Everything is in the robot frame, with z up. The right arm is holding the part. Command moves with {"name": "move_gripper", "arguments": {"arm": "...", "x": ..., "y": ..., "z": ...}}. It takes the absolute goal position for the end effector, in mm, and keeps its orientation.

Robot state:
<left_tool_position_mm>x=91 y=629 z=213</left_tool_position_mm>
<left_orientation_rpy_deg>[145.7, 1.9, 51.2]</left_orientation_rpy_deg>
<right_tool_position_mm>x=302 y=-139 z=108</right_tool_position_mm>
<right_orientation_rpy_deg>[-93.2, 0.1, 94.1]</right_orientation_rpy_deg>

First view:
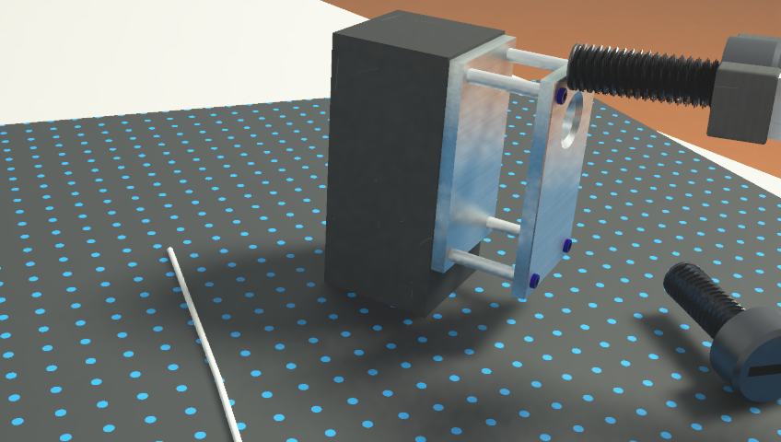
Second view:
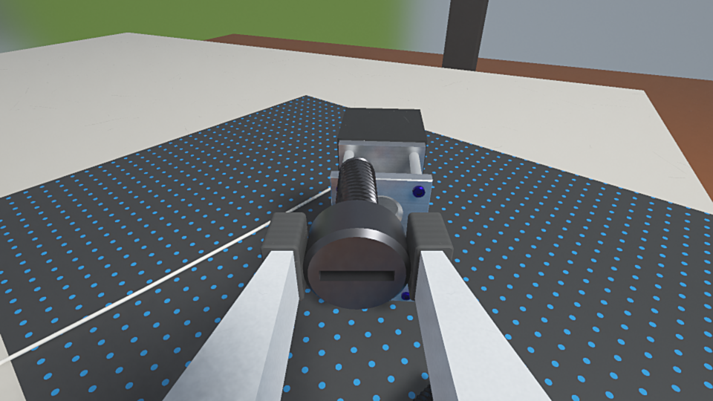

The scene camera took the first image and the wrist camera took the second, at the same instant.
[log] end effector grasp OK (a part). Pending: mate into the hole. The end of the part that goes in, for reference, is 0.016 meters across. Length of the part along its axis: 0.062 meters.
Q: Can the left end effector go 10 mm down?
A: {"name": "move_gripper", "arguments": {"arm": "left", "x": 91, "y": 629, "z": 203}}
